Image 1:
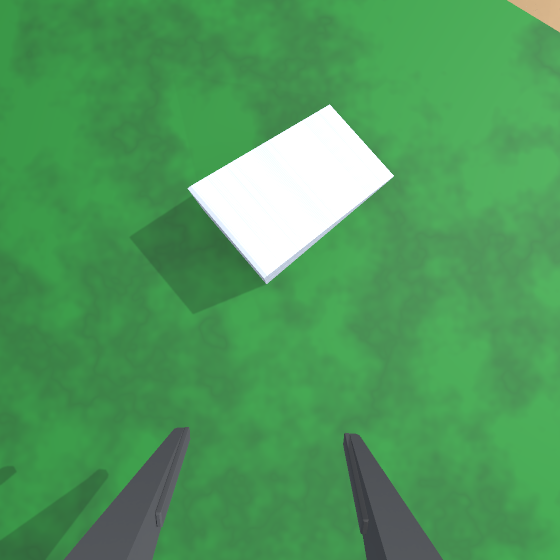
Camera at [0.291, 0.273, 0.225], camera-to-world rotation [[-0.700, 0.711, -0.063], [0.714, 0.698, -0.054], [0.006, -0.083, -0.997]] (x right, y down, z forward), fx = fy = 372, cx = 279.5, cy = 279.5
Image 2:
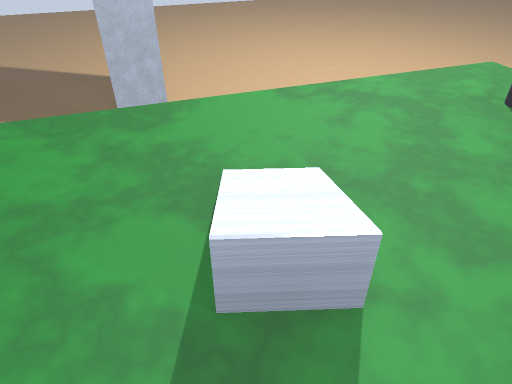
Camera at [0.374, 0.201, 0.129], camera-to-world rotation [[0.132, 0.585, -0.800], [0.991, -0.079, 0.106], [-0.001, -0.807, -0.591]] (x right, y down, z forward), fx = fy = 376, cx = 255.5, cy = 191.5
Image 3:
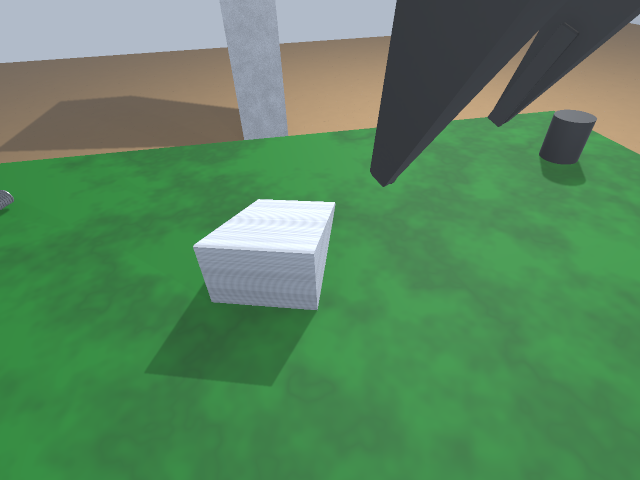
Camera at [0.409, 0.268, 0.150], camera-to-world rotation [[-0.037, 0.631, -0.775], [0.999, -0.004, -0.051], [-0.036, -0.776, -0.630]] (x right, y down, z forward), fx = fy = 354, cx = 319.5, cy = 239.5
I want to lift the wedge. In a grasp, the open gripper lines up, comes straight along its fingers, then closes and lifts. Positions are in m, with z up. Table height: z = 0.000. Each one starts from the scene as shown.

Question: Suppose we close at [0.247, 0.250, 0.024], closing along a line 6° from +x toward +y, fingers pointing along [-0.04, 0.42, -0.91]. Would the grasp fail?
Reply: Yes

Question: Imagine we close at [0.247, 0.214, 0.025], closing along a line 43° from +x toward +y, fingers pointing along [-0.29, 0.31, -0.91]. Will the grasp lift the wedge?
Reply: No.

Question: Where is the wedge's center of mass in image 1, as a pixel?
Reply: [280, 202]
